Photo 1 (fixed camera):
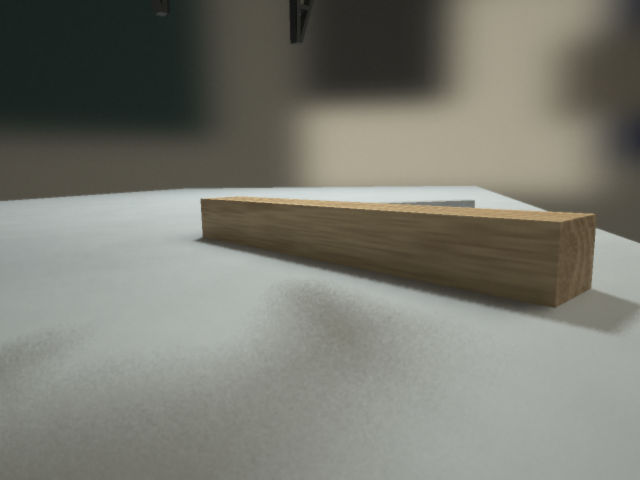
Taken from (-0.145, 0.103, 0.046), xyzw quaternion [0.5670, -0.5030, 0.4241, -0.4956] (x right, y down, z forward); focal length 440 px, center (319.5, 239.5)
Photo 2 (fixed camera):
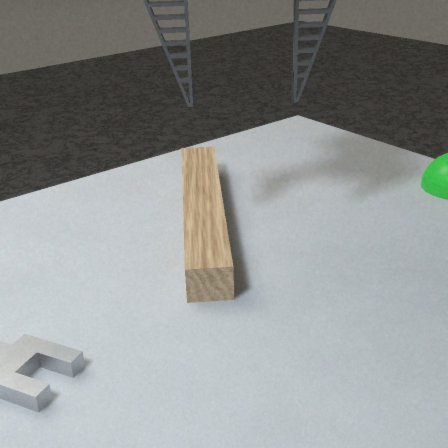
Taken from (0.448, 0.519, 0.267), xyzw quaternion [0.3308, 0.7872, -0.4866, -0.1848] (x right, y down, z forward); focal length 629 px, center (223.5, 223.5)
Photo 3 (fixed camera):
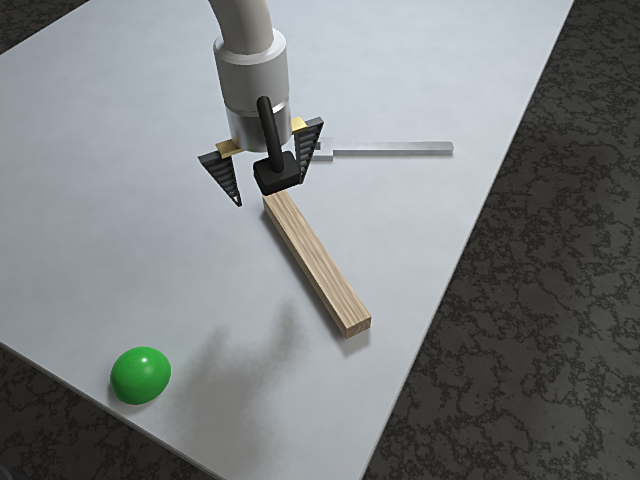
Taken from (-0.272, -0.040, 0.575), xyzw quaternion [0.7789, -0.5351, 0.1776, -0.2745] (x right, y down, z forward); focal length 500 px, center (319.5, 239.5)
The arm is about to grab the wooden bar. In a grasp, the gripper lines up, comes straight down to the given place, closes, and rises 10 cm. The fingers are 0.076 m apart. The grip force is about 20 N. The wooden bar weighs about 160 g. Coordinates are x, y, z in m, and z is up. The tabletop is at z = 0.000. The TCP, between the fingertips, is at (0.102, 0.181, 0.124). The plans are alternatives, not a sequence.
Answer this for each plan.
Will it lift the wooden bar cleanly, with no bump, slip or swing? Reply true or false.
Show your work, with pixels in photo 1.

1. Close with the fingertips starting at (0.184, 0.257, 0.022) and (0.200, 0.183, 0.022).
Open fingertips: (182, 207) and (279, 205)
Their height above the table: 0.022 m
Way in: clear.
The fingers overlap it by 0.007 m from their tips.
They meet a corner or a slope.
That's too steep for friction to hold.
Answer: false

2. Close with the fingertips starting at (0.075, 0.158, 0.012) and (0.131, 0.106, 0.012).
Open fingertips: (273, 240) and (375, 227)
Their height above the table: 0.012 m
Way in: clear.
The fingers overlap it by 0.017 m from their tips.
Width at the pads: 0.035 m
Once gripped, the pads press on it head-on.
Weight: about 160 g
Center of mass: (333, 229), 0.001 m horizontally from the middle of where it's gripped
The pads can hold that.
Answer: true

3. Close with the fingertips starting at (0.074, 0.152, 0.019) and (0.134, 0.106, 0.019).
Open fingertips: (283, 228) and (376, 216)
Their height above the table: 0.019 m
Way in: clear.
The fingers overlap it by 0.011 m from their tips.
Width at the pads: 0.034 m
Once gripped, the pads press on it head-on.
Weight: about 160 g
Center of mass: (333, 229), 0.001 m horizontally from the middle of where it's gripped
The pads can hold that.
Answer: true

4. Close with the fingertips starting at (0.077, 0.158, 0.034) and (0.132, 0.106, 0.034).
Open fingertips: (272, 198) and (375, 192)
Their height above the table: 0.034 m
Way in: clear.
Between the pads: nothing. They close 0.005 m short of it.
Answer: false

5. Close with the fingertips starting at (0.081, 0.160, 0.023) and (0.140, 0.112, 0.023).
Open fingertips: (272, 218) and (366, 208)
Their height above the table: 0.023 m
Way in: clear.
The fingers overlap it by 0.006 m from their tips.
Width at the pads: 0.035 m
Once gripped, the pads press on it head-on.
Weight: about 160 g
Center of mass: (333, 229), 0.009 m horizontally from the middle of where it's gripped
The pads can hold that.
Answer: true

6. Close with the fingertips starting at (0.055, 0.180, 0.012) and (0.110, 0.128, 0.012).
Open fingertips: (218, 246) and (337, 231)
Their height above the table: 0.012 m
Way in: a finger hits the wooden bar at (335, 203).
Answer: false
